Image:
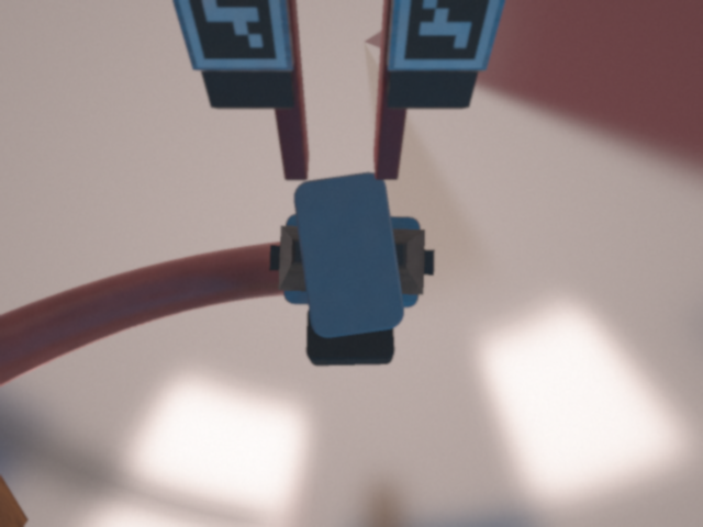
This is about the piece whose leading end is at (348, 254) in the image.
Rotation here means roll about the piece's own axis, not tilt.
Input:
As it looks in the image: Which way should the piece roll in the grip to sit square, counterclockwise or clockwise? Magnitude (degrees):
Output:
Clockwise, 9.8°
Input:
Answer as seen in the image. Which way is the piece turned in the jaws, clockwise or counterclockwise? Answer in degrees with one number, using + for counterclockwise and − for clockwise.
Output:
9.8
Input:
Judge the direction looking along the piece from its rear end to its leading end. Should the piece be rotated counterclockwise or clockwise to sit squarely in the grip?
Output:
Counterclockwise
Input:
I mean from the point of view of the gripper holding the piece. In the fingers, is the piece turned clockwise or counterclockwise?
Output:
Clockwise
